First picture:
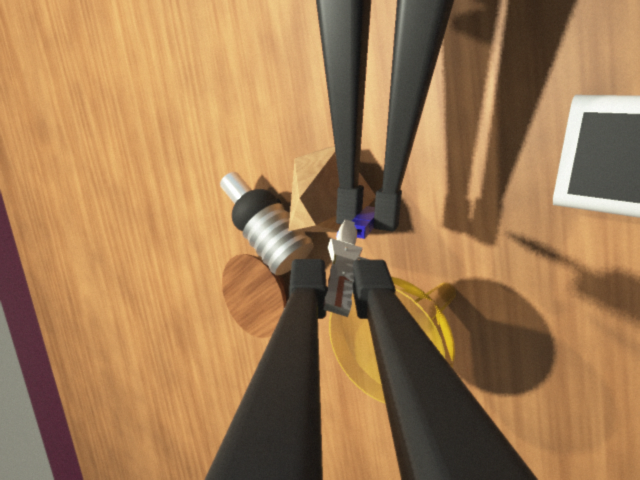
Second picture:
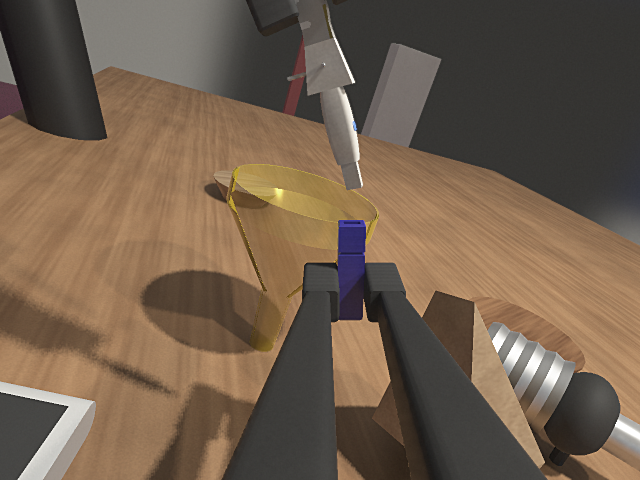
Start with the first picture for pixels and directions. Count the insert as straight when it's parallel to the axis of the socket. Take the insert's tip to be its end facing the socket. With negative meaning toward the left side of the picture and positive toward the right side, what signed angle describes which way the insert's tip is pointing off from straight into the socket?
-15°

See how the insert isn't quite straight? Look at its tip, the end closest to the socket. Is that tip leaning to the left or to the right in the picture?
Left

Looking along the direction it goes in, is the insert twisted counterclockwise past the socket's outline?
No.

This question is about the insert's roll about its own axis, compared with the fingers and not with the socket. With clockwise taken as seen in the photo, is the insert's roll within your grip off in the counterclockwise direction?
No

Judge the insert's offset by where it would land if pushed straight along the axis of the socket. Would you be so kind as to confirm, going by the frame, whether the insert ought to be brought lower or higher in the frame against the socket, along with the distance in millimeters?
Lower, 7.2 mm
